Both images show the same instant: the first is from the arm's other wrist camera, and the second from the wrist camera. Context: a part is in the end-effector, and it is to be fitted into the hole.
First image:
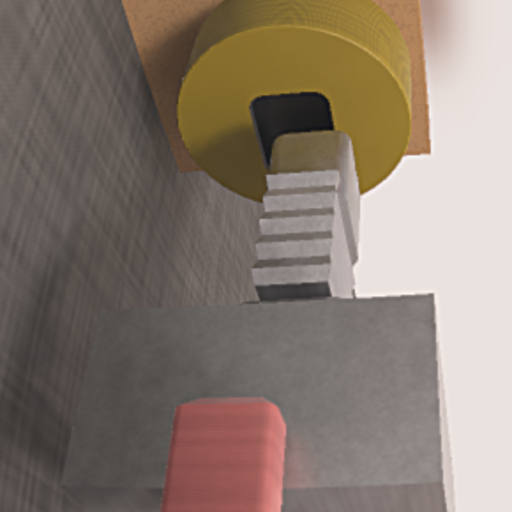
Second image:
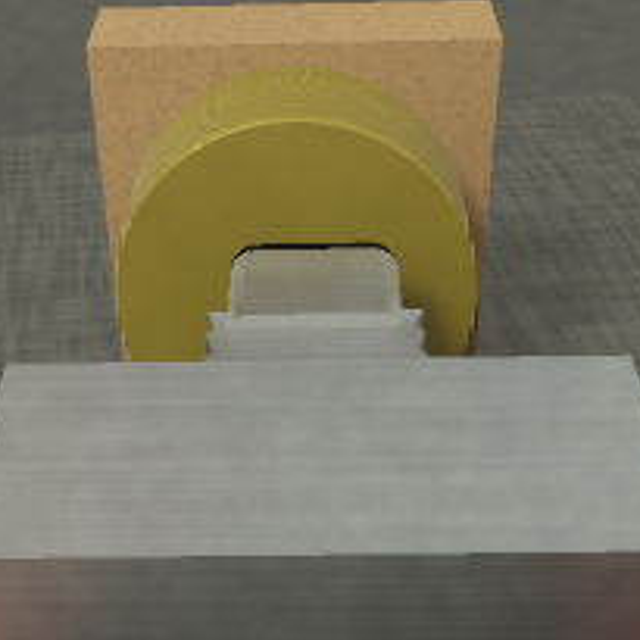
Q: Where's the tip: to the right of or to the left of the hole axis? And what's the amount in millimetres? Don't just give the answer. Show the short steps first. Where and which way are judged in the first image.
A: Tip at (318, 169), hole at (295, 135)
Gap along the axis ≈ 10.9 mm
Pushed straight in, it lands at (322, 133)
Its miss has a component of 26.0 px to the right
Scale that way ≈ 4.8 px/mm
Offset = 26.0 / 4.8 = 5.4 mm
Answer: Right, 5.4 mm
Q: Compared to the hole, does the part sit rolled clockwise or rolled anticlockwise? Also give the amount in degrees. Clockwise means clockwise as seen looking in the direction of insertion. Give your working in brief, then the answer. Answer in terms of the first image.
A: Across its tip, its midline runs from (283, 171) to (354, 166)
Matched to the hole, that would run from (283, 171) to (354, 166)
So it's rolled about 0°
Answer: 0°
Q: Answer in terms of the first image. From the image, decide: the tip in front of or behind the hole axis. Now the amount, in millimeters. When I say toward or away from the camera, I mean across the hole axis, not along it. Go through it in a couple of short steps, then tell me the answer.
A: The first image: tip at (318, 169), hole at (295, 135)
The second image: tip at (314, 303), hole at (314, 302)
Let g be the gap along the axis, d the offset away from the first image's camera, and s the offset to the right in the first image
s ≈ 5.4 mm
In the first image it looks 6.0 mm out along the axis: 0.66 g + 0.75 d - 0.02 s = 6.0
In the second image it looks 0.1 mm across the axis (right is positive): 0.97 d + 0.26 s = 0.1
Solving: g = 10.8 mm, d = -1.3 mm
Answer: In front, 1.3 mm
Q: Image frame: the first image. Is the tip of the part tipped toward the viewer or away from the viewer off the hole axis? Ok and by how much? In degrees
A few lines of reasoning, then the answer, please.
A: If it were straight, the part would be seen about 43° from end-on
It's seen about 43° from end-on
Its rear end leans 43 - 43 = 0°
Answer: 0°
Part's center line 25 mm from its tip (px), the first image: (309, 266)
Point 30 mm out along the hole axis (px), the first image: (281, 243)
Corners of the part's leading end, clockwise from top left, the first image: (273, 134), (347, 129), (360, 201), (291, 206)
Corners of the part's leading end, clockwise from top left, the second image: (235, 250), (393, 247), (389, 352), (240, 355)
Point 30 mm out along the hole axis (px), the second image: (315, 424)
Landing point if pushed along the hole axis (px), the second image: (314, 263)
